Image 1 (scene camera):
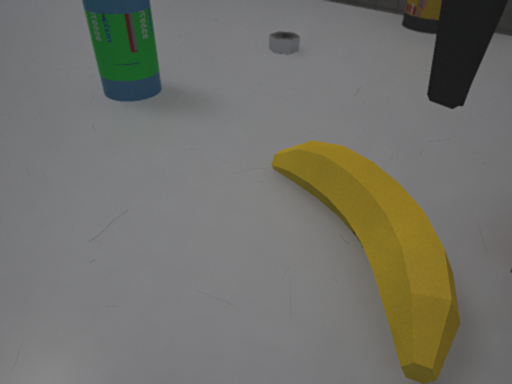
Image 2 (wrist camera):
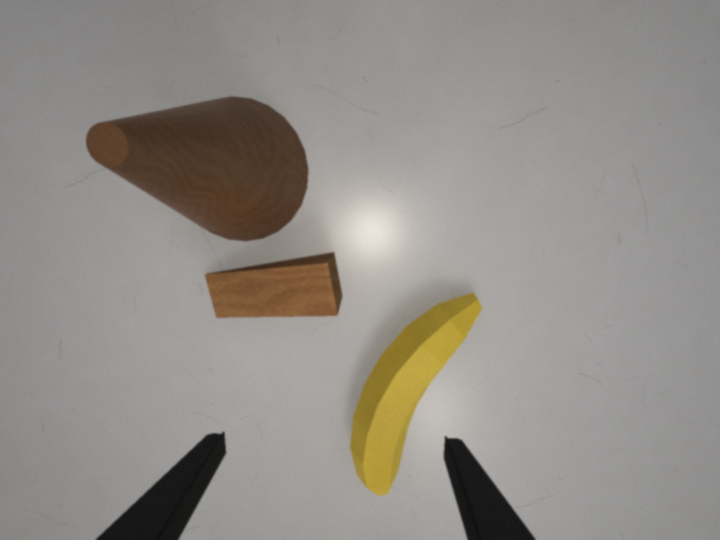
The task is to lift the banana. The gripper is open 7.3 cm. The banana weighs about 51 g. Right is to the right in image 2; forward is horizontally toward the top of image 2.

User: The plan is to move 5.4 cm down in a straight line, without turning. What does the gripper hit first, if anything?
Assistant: The banana
